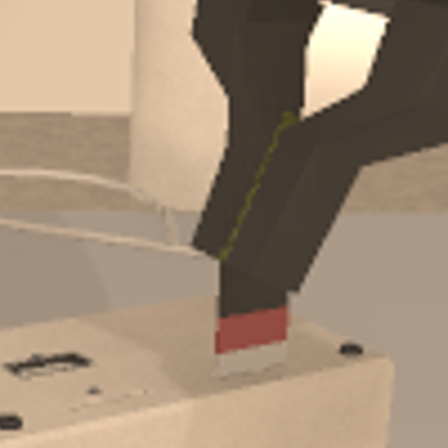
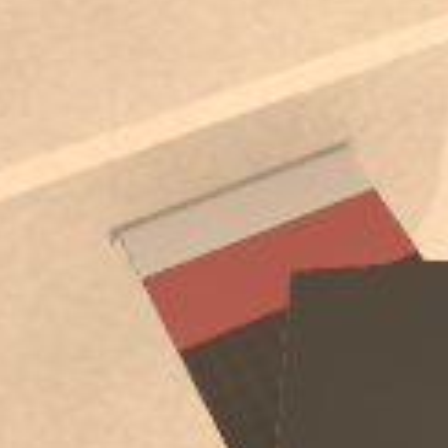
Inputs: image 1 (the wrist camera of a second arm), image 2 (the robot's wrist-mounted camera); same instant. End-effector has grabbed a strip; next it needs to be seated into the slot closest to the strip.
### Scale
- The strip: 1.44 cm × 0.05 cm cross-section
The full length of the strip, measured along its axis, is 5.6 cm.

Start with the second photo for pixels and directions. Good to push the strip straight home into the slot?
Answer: Yes. It's lined up and straight, so slide it straight in.
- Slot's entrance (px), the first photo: x=249, y=370
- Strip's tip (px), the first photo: x=250, y=369
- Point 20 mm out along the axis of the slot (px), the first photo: x=257, y=253
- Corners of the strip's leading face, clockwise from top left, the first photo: x=214, y=376, x=282, y=362, x=284, y=363, x=216, y=377
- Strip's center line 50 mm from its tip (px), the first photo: x=269, y=61
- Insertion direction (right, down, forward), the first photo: [-0.09, 0.91, 0.41]
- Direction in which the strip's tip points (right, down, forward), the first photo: [-0.09, 0.91, 0.41]
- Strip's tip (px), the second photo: x=236, y=192
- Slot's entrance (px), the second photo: x=235, y=191
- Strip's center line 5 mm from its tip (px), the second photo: x=268, y=245
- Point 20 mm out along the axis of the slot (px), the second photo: x=378, y=427
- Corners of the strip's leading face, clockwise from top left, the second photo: x=120, y=233, x=345, y=148, x=345, y=154, x=121, y=239
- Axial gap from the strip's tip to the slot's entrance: 0.2 mm
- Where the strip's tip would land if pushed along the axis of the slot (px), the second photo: x=235, y=191
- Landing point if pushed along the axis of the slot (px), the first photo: x=250, y=370
